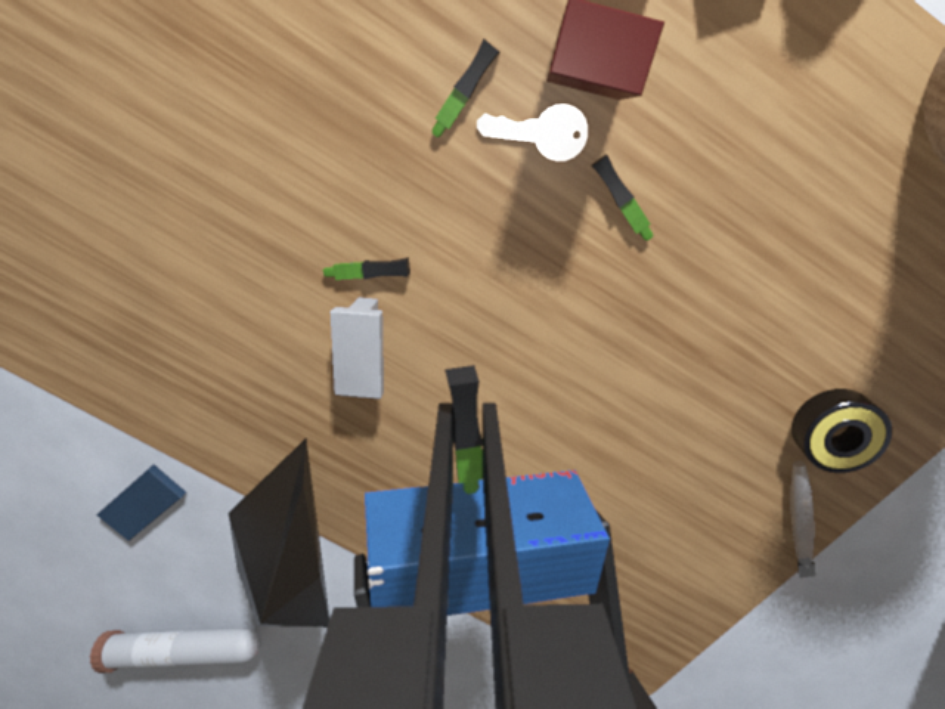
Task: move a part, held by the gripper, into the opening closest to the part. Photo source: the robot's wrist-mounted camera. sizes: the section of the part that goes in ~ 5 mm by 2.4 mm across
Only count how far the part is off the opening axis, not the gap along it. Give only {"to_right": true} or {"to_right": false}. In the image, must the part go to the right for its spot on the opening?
{"to_right": true}

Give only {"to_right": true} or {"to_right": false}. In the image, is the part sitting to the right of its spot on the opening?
{"to_right": false}

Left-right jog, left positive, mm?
-4.4 mm

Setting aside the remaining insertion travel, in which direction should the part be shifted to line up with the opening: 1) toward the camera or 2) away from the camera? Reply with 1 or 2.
2

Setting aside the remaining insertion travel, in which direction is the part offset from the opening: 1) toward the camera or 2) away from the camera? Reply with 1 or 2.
1

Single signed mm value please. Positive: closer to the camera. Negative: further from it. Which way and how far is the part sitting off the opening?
1.5

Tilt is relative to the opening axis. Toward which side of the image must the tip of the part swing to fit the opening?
Left

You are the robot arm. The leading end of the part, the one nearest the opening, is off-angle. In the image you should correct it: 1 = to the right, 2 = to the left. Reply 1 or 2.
2
